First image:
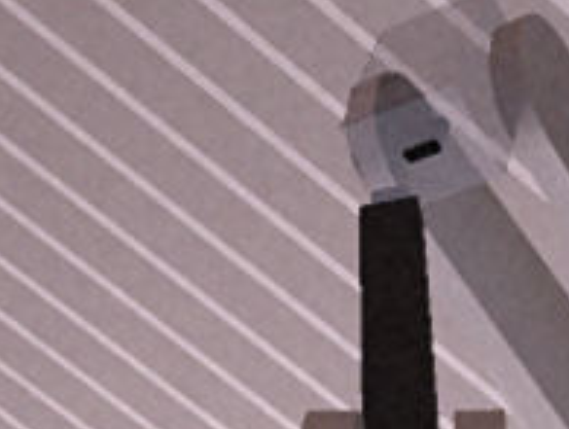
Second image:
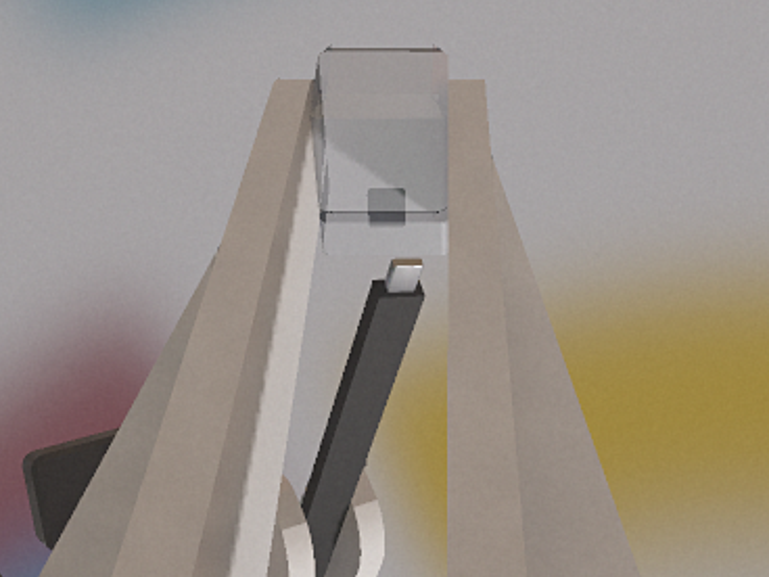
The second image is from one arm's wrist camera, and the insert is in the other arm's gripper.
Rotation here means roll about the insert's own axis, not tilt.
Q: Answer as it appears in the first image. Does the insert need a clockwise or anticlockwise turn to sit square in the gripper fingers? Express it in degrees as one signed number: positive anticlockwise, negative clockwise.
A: -9
